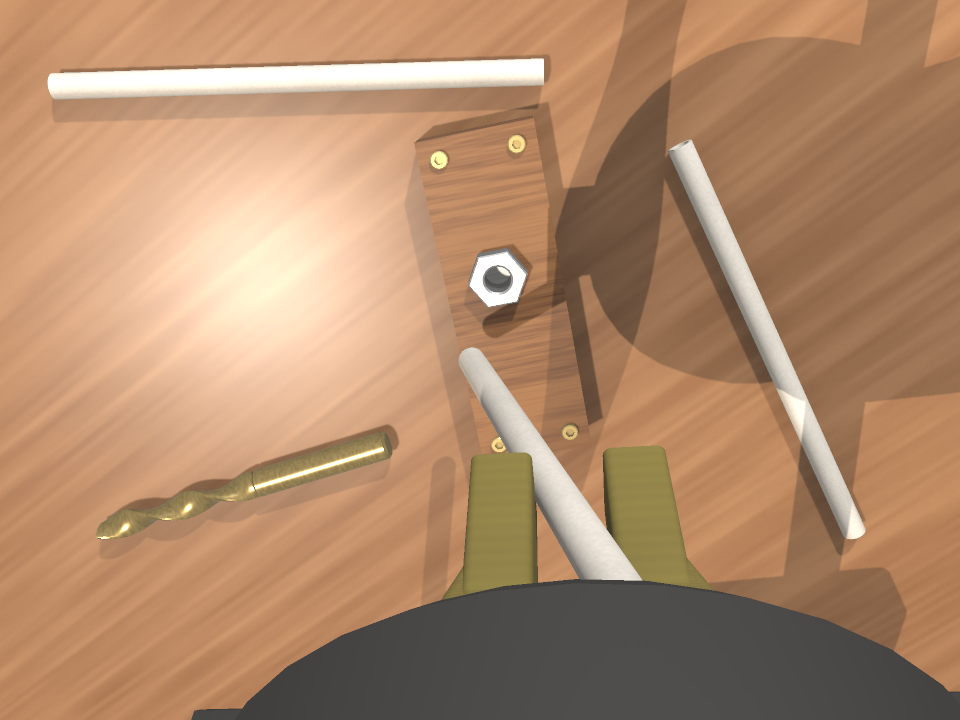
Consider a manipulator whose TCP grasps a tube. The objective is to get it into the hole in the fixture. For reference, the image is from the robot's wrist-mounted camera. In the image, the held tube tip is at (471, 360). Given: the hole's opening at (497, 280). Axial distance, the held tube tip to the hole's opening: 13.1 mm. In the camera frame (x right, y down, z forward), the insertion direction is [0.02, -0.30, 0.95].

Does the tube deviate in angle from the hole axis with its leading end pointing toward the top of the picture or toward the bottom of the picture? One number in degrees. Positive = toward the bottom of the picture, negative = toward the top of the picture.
3.9

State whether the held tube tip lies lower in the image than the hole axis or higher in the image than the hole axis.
Lower

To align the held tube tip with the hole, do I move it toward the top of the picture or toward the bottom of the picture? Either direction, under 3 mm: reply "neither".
Up

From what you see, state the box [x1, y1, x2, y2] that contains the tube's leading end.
[458, 347, 484, 373]

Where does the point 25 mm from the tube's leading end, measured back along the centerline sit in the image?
(487, 386)

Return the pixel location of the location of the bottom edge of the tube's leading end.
(471, 373)

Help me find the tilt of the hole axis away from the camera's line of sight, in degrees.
12.8

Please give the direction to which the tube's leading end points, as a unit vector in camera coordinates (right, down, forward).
[-0.15, -0.24, 0.96]

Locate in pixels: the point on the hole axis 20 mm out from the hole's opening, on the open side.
(497, 298)

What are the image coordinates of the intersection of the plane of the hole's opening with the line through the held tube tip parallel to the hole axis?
(472, 345)

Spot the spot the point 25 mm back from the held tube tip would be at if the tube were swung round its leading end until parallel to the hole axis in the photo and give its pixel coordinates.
(468, 393)
